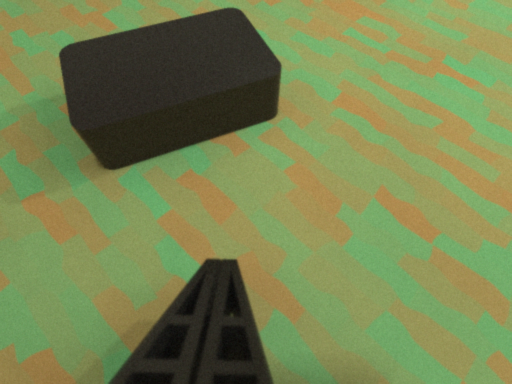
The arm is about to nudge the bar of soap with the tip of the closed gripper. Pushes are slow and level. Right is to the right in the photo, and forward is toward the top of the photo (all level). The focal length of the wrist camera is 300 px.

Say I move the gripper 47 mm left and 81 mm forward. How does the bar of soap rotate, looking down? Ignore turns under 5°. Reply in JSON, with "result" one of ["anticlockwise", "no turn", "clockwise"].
{"result": "clockwise"}
